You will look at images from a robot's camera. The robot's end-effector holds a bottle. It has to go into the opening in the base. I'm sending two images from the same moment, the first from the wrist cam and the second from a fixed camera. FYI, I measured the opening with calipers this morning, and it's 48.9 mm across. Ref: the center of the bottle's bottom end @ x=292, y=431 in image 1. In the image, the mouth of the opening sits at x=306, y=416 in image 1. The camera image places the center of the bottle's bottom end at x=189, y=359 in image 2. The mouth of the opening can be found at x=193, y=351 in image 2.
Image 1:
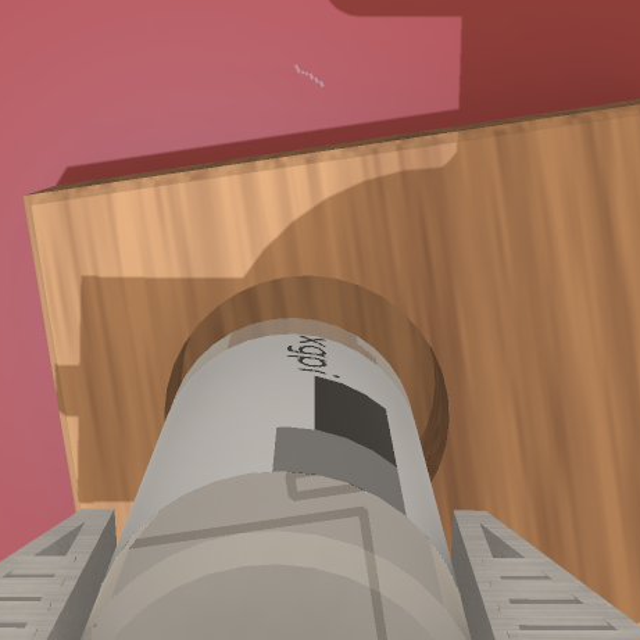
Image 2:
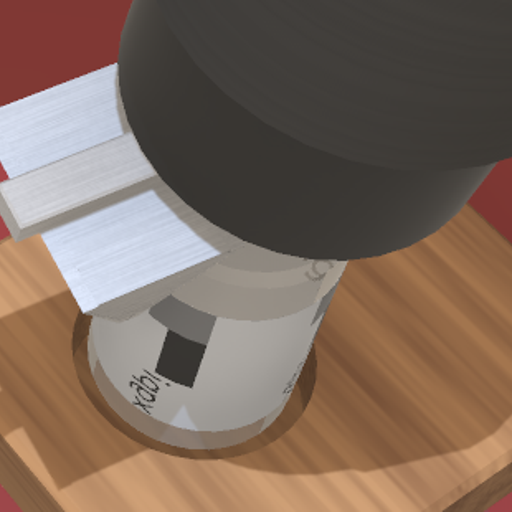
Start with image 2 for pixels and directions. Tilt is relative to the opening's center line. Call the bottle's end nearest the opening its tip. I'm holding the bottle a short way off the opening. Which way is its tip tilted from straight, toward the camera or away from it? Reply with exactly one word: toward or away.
away
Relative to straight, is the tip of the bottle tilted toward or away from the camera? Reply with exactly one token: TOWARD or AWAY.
AWAY
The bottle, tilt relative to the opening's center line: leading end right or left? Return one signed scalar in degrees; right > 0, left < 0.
-3
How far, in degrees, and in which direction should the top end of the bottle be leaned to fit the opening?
3° to the left
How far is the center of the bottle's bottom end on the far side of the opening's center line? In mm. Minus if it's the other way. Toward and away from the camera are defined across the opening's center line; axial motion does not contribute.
-3
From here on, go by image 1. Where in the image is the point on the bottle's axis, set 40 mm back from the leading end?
x=283, y=581
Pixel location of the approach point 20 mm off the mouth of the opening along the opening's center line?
x=304, y=466
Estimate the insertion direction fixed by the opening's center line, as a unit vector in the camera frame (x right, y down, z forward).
[0.00, -0.05, 1.00]
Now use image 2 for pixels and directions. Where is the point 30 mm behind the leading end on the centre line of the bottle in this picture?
x=215, y=282
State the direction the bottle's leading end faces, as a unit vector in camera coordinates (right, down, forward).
[-0.05, 0.60, 0.80]
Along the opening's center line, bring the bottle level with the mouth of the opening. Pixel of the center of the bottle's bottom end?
x=188, y=363
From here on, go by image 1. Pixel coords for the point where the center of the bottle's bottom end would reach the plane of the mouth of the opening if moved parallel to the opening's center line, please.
x=292, y=427
